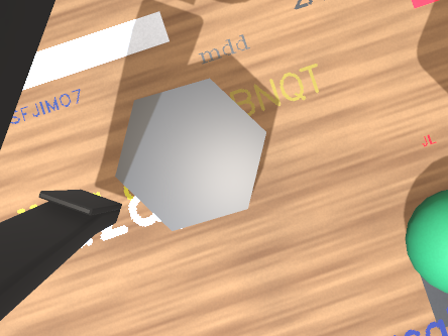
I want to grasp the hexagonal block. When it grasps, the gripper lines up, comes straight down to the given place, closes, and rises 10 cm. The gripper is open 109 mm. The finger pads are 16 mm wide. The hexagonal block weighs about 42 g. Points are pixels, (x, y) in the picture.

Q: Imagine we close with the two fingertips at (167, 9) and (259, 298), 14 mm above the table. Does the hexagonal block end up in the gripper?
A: Yes
